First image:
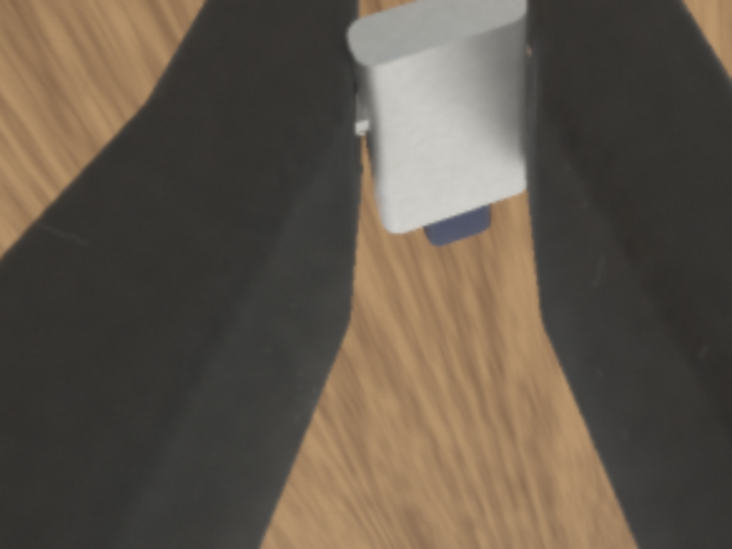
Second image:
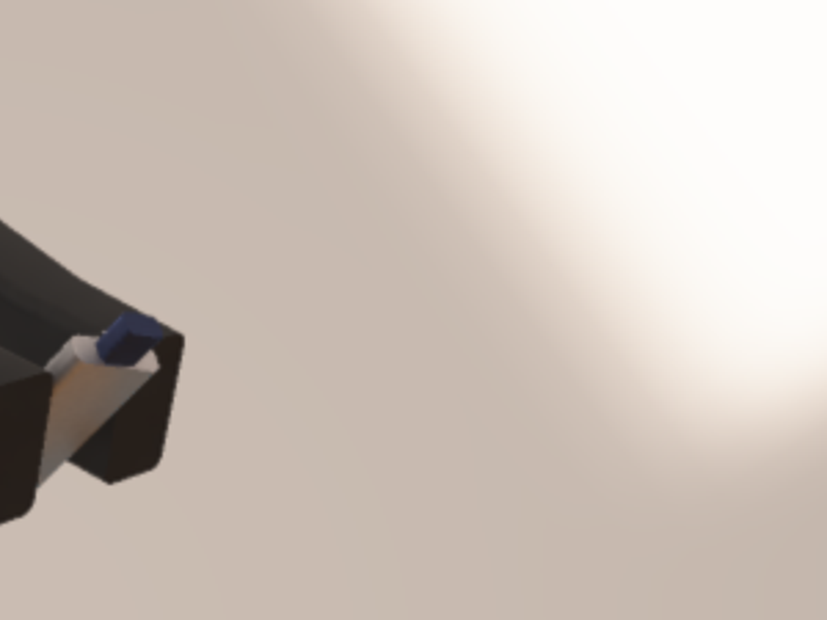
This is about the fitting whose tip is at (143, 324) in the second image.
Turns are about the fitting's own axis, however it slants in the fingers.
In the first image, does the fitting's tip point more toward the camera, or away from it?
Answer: away

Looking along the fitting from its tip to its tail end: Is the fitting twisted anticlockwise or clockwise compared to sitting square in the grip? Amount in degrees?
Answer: clockwise, 18.5 degrees

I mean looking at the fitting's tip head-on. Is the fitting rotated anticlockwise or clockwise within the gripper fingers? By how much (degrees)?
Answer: clockwise, 18.5 degrees
